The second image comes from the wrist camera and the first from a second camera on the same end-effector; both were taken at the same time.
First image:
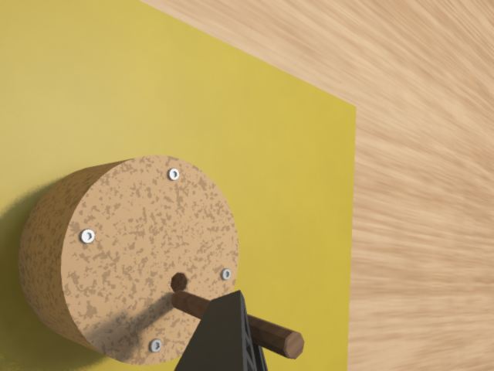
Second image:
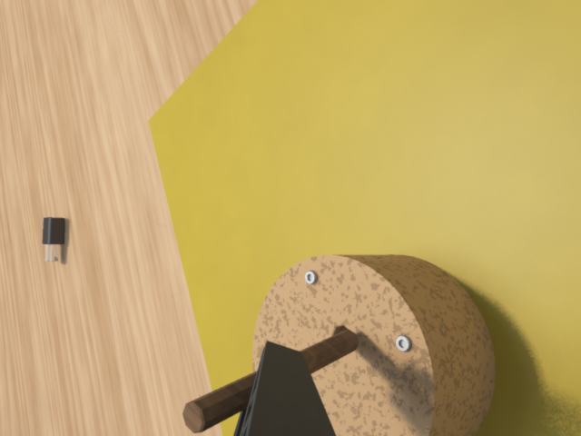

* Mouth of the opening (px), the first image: (179, 282)
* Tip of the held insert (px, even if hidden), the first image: (178, 299)
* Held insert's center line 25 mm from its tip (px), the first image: (208, 310)
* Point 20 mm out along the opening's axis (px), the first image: (208, 287)
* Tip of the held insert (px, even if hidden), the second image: (350, 340)
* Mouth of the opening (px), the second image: (341, 337)
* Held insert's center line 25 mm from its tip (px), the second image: (309, 360)
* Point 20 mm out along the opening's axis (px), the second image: (305, 344)
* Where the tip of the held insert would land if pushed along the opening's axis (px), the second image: (356, 338)
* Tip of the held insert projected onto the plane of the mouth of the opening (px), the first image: (173, 298)
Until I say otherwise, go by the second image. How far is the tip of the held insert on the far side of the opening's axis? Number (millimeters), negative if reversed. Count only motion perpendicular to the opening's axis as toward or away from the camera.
-7
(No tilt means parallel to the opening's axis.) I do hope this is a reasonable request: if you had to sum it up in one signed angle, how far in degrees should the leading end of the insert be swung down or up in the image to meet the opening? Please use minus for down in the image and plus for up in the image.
-8°
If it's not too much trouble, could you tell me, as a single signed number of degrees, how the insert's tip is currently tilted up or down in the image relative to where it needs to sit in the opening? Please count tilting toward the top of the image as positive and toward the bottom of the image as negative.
+8°
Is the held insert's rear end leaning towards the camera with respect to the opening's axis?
Yes
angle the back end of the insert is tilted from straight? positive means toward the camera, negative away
+5°
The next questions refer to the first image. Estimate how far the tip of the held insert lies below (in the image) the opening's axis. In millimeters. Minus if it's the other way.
+7
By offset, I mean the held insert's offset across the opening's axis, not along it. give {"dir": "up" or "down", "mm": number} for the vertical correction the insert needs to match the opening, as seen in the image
{"dir": "up", "mm": 7}
